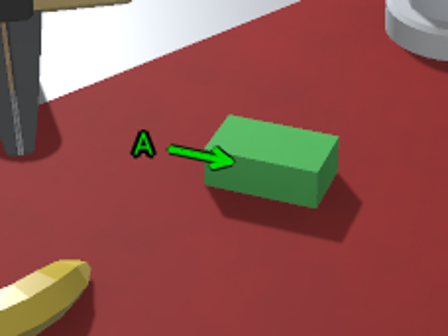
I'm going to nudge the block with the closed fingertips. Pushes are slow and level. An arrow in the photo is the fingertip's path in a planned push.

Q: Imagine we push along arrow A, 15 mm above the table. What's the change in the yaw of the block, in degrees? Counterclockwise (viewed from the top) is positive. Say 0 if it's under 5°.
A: 14
